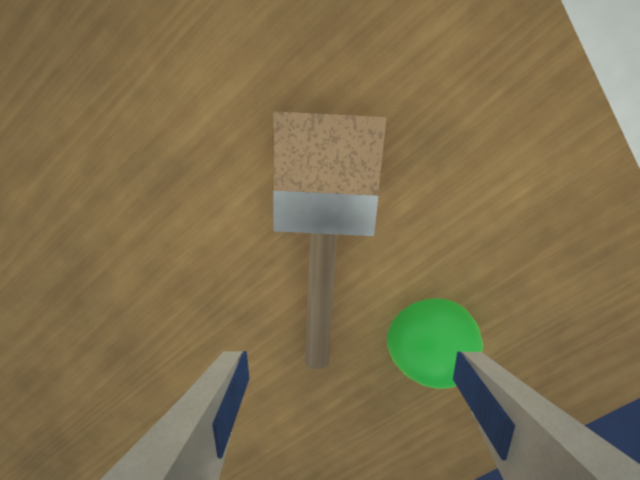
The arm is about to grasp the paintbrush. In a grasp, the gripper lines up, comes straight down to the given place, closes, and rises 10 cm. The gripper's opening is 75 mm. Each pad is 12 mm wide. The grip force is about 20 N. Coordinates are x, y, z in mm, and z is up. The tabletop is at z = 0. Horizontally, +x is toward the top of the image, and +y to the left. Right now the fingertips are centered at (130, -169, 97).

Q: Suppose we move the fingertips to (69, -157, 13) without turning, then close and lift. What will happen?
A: A finger catches its edge, and pushes it aside.

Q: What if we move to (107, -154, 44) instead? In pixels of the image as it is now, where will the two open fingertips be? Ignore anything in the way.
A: (250, 330) and (378, 330)

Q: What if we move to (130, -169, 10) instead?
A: (283, 271) and (392, 271)
